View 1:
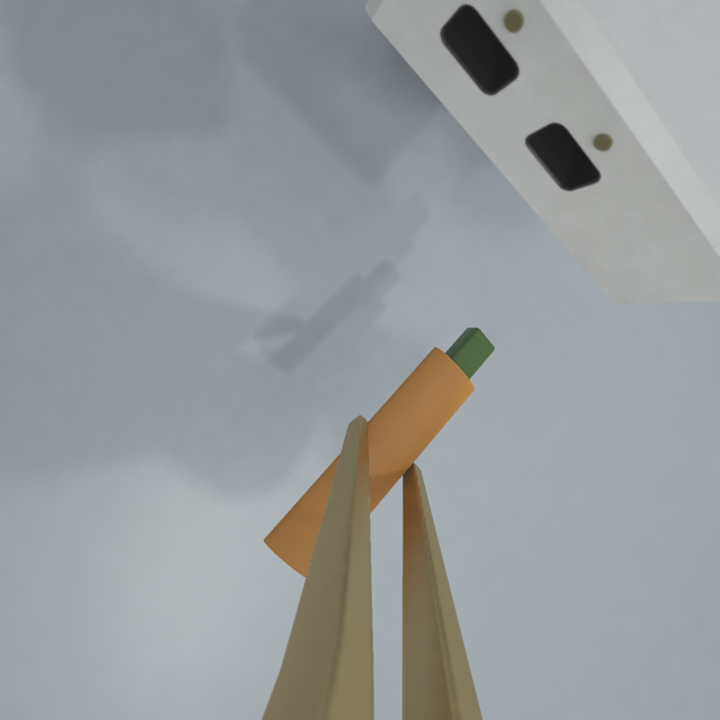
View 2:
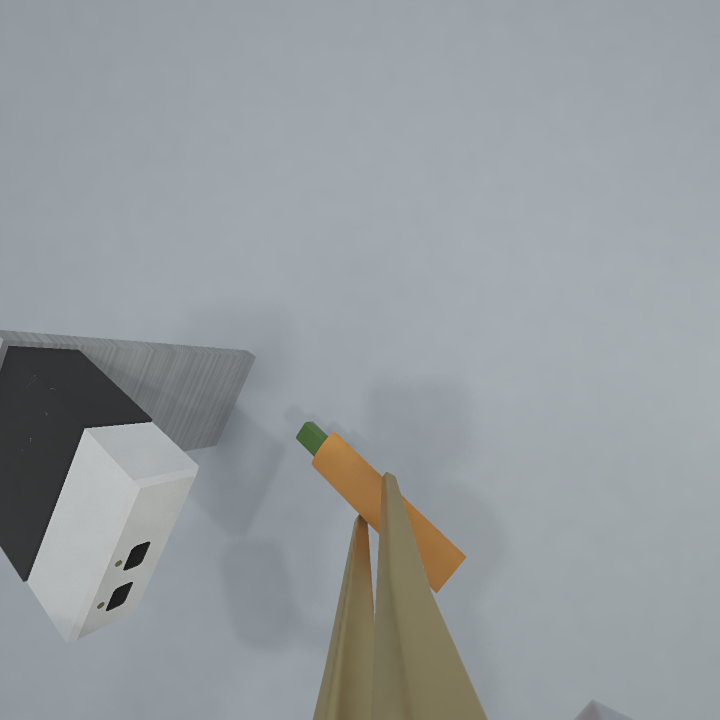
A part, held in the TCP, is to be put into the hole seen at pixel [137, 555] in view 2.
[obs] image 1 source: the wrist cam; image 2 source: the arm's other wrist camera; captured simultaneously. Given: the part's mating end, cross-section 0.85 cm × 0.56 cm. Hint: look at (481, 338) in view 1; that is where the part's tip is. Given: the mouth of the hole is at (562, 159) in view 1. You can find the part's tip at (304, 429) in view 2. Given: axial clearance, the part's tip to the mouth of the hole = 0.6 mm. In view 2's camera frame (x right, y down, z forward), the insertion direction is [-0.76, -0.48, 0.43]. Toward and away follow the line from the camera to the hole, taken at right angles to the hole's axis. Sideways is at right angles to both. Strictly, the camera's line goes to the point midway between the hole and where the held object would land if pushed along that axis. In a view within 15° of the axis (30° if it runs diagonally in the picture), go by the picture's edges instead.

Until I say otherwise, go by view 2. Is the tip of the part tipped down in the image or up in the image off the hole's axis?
Up
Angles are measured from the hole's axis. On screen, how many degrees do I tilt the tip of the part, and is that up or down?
6°, down
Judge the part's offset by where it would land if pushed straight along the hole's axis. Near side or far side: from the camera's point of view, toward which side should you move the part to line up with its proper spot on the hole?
Near side
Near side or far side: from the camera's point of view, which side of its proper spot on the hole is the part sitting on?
Far side
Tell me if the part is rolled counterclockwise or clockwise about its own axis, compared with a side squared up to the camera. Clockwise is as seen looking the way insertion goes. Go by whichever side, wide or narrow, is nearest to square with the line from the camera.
Counterclockwise
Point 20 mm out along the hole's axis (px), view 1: (470, 285)
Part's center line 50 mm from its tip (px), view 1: (357, 481)
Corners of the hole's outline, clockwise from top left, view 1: (523, 140), (558, 121), (602, 178), (564, 191)
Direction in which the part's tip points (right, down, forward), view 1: [0.67, -0.72, 0.19]
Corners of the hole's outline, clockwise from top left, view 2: (133, 547), (150, 540), (140, 564), (122, 571)
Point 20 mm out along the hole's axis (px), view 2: (176, 603)
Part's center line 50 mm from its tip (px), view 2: (397, 521)
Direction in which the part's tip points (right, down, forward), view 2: [-0.70, -0.58, 0.42]
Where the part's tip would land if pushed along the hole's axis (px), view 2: (302, 428)
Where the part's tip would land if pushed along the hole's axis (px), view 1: (482, 336)
